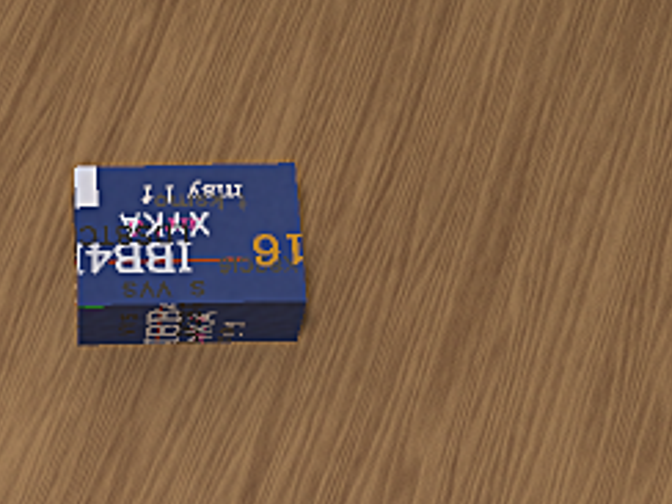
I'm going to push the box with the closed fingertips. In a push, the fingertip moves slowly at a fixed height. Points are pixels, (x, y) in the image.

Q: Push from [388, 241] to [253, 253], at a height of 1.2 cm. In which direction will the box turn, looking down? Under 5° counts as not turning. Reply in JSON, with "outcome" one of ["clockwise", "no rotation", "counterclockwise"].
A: {"outcome": "no rotation"}
